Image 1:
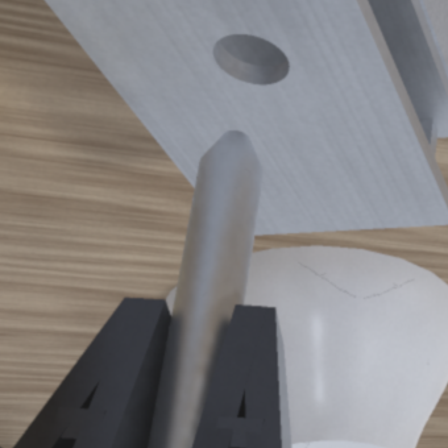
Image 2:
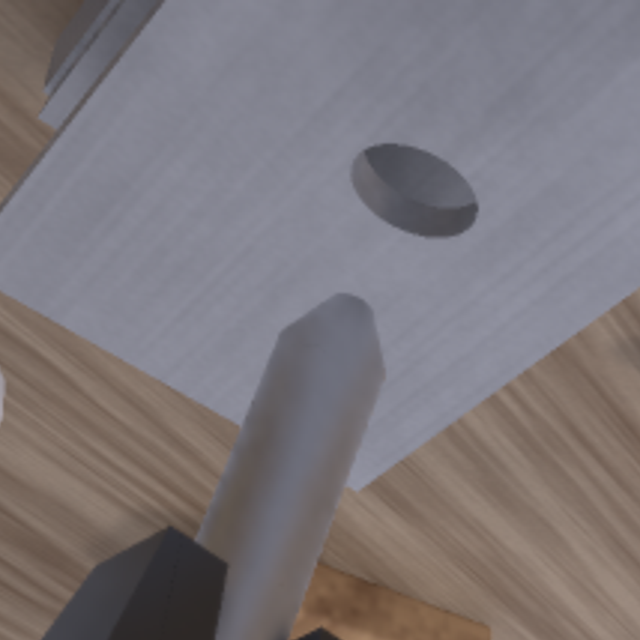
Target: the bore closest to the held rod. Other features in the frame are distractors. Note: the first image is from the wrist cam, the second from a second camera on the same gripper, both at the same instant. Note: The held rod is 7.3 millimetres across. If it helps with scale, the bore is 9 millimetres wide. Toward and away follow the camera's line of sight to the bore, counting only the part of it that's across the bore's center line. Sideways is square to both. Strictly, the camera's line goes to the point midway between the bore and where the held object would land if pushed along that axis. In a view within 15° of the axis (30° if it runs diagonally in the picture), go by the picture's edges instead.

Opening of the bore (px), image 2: (414, 192)
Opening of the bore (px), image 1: (251, 60)
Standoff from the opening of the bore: 10.6 mm
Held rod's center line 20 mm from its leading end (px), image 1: (212, 285)
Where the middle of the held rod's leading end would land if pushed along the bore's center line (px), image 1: (250, 68)

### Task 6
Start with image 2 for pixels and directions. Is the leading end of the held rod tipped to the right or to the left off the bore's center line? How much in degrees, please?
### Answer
0°

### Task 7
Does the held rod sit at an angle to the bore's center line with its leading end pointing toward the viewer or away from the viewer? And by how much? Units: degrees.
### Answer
Toward, 2°

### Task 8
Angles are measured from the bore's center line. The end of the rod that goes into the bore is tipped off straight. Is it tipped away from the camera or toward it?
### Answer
toward
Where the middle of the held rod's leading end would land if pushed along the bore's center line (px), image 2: (395, 194)

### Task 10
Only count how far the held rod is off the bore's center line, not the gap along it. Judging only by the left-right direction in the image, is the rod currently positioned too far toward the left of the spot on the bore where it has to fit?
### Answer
Yes

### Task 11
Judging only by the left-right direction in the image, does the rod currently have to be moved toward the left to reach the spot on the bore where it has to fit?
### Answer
No
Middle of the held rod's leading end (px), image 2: (351, 308)
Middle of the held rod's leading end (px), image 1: (236, 137)

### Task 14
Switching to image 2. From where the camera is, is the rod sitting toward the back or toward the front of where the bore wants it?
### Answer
back

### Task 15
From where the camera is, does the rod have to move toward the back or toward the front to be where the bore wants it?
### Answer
front
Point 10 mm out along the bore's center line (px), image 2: (373, 299)

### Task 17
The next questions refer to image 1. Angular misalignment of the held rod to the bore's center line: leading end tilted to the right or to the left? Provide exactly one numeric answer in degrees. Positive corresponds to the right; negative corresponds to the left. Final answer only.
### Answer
-1
